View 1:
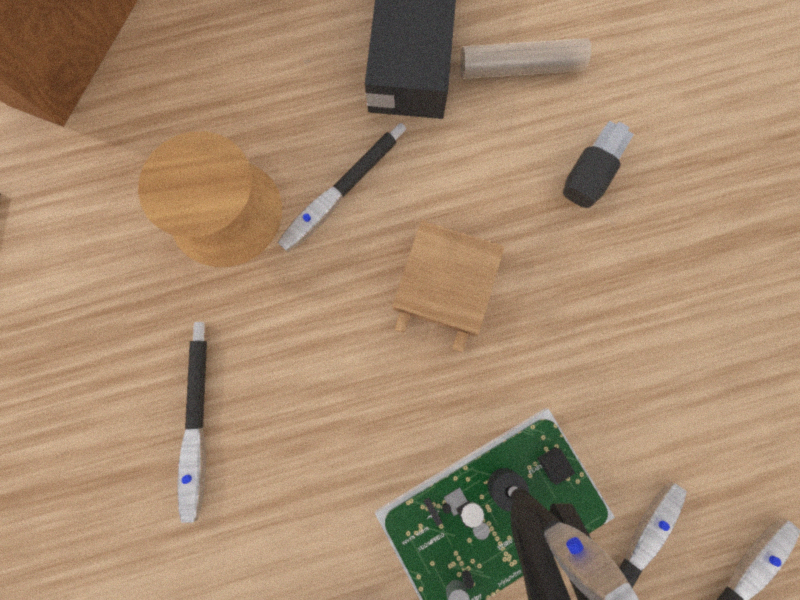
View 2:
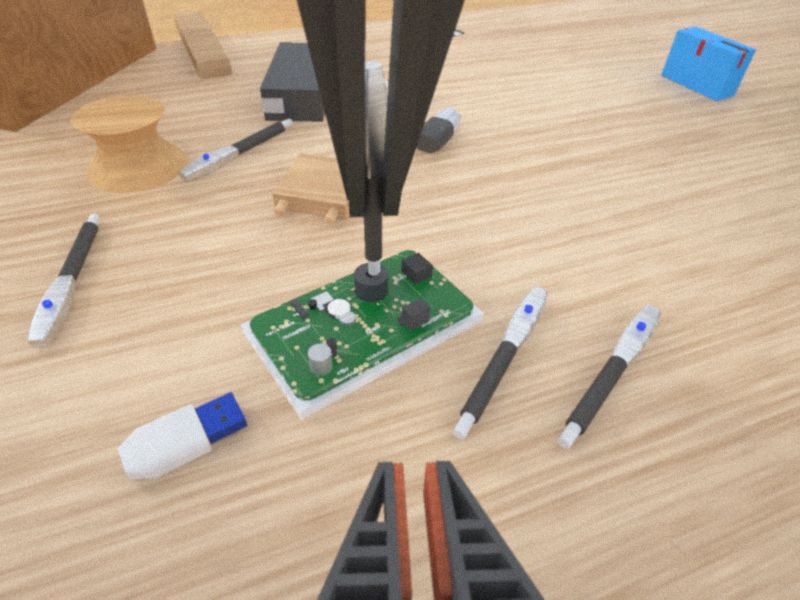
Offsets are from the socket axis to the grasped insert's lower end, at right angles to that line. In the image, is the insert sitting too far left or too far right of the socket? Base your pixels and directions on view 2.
Right
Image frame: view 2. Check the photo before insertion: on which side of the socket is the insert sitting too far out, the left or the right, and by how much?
The right, 1.0 mm
